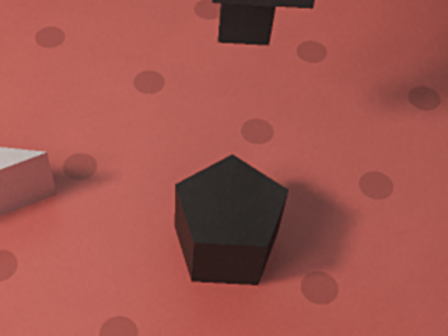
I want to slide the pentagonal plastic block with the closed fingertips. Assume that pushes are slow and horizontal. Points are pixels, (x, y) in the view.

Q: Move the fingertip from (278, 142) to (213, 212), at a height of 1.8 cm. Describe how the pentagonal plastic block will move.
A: It slides, and turns counterclockwise by about 40° (seen from above).
